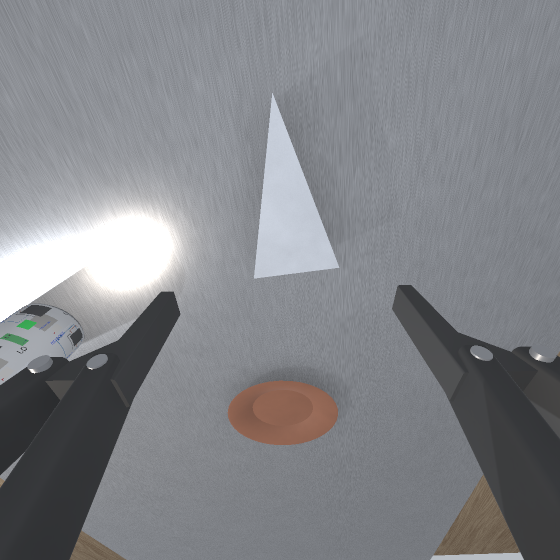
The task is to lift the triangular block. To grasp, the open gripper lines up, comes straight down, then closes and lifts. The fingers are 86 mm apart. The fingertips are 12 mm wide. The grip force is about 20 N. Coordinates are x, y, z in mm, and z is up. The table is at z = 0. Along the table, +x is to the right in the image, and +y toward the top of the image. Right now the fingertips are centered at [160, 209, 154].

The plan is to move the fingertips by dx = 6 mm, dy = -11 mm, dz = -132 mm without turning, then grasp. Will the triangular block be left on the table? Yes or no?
No

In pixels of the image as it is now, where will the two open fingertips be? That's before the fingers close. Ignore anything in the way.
[240, 224] and [338, 221]

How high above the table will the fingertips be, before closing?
22 mm

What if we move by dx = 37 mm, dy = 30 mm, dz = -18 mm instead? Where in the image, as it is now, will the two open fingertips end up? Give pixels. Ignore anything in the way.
[270, 216] and [488, 209]

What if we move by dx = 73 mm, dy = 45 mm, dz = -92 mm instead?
[331, 157] and [471, 152]
